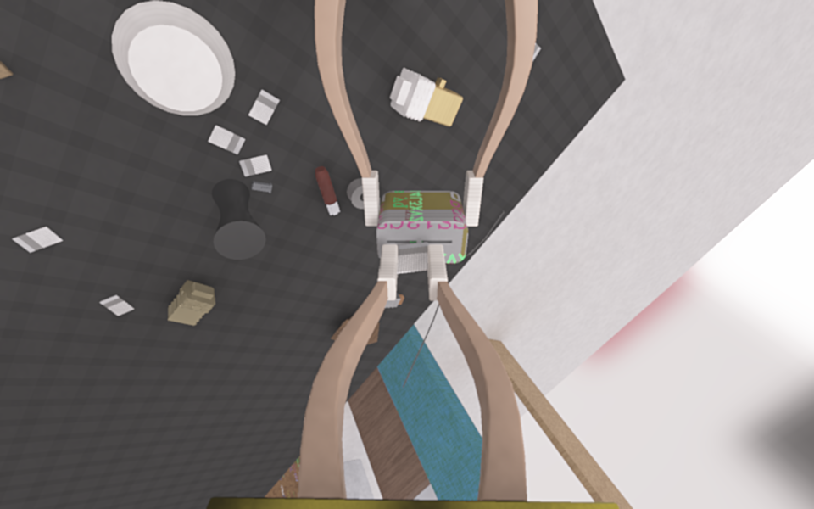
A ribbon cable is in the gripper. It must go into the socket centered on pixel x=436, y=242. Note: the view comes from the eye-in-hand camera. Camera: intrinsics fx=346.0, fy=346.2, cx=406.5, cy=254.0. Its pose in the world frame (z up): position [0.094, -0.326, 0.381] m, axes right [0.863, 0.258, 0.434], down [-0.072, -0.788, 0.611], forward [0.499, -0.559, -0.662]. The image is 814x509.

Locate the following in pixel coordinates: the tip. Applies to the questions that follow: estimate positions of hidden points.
(413, 244)
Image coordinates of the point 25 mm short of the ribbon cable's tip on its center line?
(412, 271)
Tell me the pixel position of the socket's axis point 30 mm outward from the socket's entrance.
(440, 276)
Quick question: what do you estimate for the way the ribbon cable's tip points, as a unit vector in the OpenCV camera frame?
[0.04, -0.56, 0.82]
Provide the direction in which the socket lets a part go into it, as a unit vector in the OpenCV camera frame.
[0.01, -0.59, 0.81]
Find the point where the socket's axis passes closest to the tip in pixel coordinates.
(437, 244)
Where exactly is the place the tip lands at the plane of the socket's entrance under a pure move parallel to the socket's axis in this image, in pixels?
(413, 242)
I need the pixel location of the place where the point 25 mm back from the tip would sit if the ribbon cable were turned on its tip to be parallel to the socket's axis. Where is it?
(413, 272)
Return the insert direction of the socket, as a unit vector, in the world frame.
[0.46, 0.02, -0.89]
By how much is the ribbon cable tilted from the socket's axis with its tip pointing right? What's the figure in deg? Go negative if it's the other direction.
1
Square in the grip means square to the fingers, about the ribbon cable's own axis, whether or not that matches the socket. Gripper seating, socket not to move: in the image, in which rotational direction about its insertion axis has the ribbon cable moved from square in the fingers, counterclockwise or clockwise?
Counterclockwise
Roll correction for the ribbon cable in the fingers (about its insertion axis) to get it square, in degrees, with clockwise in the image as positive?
9°
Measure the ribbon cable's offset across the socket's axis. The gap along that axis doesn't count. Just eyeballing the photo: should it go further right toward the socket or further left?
It should go further right.
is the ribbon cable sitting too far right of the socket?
no
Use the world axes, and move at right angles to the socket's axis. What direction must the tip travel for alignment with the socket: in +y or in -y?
+y
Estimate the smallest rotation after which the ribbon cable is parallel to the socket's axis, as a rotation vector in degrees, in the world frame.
[1, 2, 1]
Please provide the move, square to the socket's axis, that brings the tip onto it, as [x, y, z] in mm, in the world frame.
[11.4, 3.5, 5.9]
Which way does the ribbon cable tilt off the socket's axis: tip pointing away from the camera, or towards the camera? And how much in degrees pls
Away, 2°
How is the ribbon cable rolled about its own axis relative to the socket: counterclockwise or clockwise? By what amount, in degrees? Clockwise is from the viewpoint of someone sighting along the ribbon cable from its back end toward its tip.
Counterclockwise, 9°
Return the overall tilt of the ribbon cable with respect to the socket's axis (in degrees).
2°
